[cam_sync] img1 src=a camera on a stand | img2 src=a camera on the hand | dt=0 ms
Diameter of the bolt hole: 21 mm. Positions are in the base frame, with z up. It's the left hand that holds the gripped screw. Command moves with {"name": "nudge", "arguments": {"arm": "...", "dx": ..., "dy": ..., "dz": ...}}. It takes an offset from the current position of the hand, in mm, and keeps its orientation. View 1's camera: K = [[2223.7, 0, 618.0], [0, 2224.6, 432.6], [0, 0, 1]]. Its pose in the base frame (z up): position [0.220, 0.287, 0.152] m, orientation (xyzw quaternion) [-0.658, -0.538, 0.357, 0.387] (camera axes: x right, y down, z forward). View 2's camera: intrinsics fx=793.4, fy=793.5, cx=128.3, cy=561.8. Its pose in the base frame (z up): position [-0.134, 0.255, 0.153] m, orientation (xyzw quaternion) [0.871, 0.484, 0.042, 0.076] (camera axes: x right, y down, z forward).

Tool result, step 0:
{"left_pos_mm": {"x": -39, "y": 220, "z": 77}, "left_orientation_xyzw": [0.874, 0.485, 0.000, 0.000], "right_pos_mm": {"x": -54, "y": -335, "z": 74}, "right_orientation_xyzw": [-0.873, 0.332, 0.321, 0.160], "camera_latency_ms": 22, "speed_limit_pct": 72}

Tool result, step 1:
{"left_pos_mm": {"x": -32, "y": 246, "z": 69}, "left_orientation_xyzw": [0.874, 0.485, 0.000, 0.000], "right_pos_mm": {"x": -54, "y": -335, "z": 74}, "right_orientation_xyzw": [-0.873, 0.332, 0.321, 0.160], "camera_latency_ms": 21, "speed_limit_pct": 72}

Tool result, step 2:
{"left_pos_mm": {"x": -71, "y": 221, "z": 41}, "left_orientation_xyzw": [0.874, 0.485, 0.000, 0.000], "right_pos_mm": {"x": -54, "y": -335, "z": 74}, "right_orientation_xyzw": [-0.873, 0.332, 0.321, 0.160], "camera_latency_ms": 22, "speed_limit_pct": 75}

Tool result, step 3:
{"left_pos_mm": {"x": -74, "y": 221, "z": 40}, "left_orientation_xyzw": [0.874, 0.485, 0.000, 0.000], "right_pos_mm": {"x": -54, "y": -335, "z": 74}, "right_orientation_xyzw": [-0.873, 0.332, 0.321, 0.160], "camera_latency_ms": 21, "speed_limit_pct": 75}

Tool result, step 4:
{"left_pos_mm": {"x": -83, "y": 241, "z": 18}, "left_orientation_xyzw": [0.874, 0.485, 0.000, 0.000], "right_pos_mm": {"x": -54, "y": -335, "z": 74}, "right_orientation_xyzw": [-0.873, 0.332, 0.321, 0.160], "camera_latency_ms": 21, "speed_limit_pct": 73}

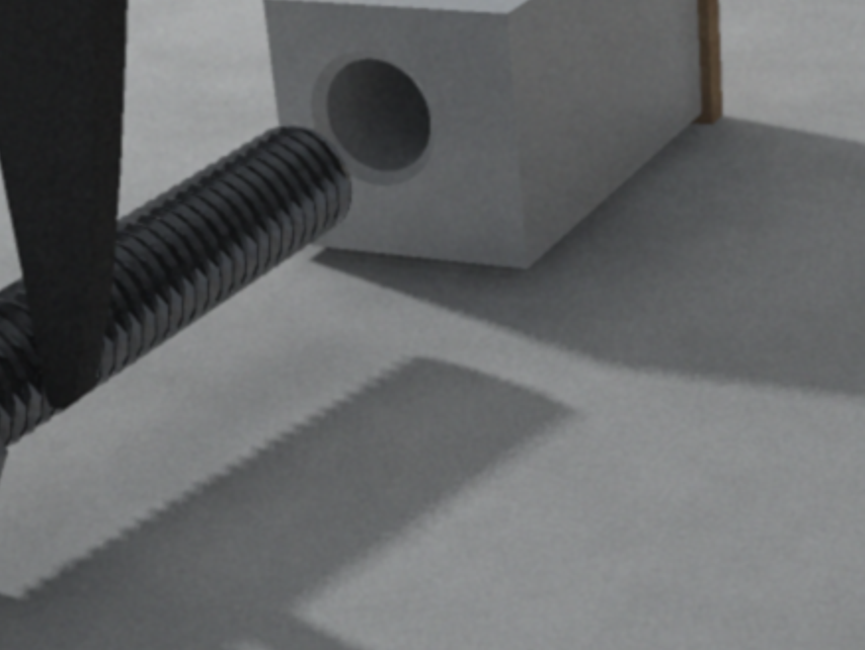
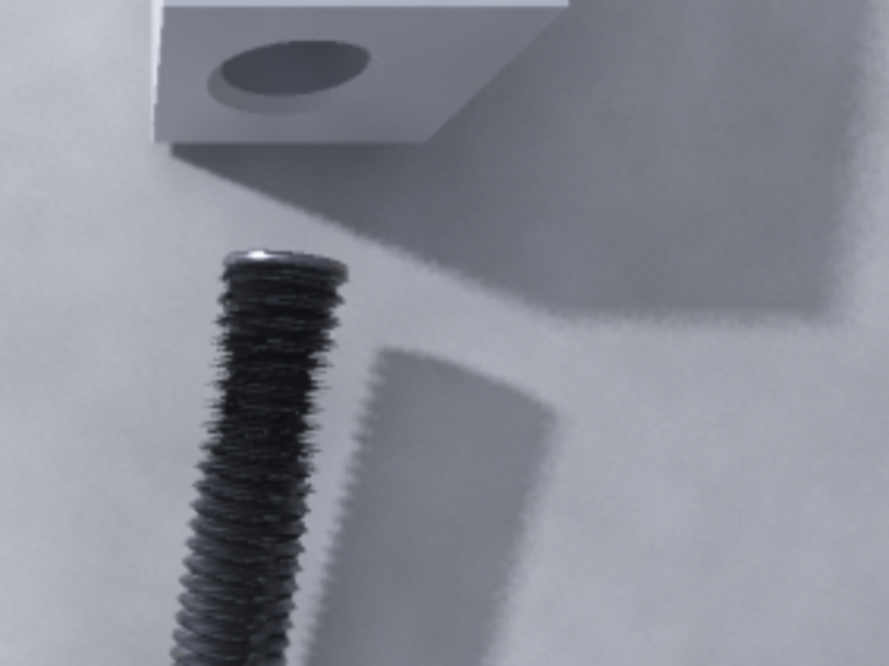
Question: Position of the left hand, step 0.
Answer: {"x": -39, "y": 220, "z": 77}
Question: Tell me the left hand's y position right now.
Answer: 241 mm
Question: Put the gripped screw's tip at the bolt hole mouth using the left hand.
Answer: {"name": "nudge", "arguments": {"arm": "left", "dx": -21, "dy": 13, "dz": 2}}
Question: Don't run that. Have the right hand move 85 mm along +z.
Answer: {"name": "nudge", "arguments": {"arm": "right", "dx": 0, "dy": 0, "dz": 85}}
